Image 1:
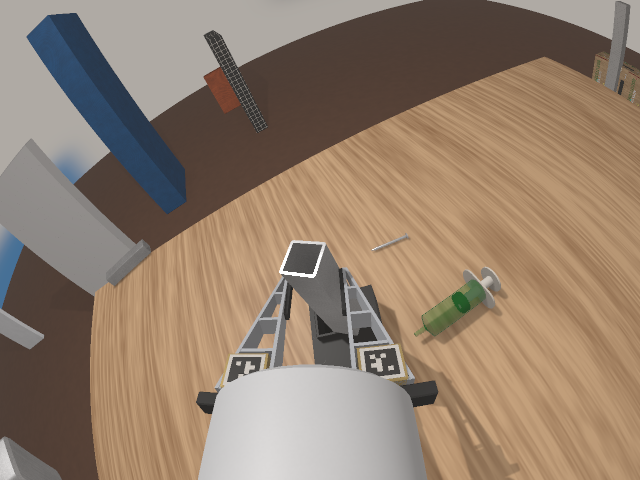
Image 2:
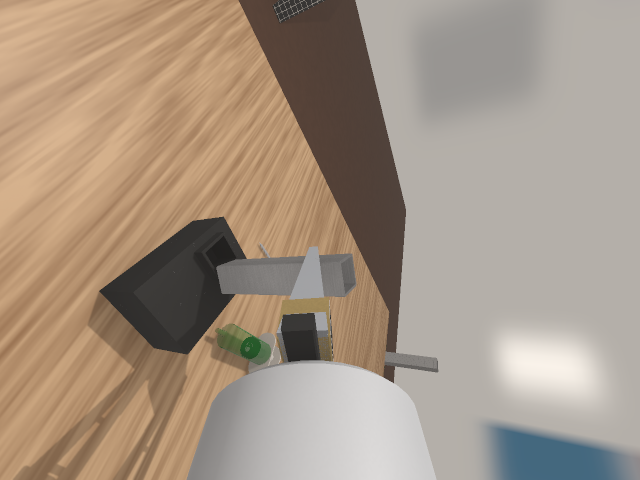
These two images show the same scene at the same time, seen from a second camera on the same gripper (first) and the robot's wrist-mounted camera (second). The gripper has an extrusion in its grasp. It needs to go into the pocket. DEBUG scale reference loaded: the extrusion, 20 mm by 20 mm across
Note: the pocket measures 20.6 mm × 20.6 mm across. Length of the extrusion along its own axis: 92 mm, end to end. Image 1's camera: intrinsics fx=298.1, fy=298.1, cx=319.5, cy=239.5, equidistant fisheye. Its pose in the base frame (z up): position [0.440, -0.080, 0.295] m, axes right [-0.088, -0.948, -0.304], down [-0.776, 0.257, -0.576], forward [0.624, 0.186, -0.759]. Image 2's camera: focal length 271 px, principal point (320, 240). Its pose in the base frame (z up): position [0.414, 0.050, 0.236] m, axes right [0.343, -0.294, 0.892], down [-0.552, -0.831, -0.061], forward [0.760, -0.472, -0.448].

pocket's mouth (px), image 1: (330, 320)
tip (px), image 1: (348, 321)
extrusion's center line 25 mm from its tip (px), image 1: (339, 308)
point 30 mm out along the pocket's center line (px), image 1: (318, 304)
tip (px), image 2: (229, 276)
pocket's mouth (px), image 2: (221, 255)
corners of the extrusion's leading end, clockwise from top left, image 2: (216, 266), (236, 259), (242, 284), (221, 294)
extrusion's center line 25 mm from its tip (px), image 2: (256, 275)
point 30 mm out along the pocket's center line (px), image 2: (254, 254)
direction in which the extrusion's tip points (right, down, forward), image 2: [-0.88, 0.07, 0.46]
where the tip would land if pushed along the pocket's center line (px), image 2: (226, 276)
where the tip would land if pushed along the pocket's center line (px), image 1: (349, 322)
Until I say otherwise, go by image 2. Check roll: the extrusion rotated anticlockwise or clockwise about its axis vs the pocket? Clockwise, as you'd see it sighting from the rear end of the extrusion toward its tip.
clockwise
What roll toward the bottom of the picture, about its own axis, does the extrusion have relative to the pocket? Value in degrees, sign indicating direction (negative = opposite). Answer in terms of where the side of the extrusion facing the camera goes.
-24
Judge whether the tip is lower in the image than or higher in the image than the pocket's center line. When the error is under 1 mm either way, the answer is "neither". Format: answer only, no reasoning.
lower
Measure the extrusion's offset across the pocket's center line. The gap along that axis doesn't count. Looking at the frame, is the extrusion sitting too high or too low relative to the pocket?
Too low
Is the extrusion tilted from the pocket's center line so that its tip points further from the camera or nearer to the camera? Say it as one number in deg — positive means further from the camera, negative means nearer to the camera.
1
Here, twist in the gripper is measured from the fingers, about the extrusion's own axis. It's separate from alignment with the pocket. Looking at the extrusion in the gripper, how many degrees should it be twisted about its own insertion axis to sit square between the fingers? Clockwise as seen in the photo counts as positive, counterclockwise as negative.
-20°
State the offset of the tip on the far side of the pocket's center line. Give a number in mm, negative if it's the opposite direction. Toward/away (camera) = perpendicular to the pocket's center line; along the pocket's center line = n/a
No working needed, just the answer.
4.4
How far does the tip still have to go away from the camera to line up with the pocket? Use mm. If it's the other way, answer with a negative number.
-4.4
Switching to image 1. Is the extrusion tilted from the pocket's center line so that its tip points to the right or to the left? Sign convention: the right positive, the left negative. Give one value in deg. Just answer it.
1
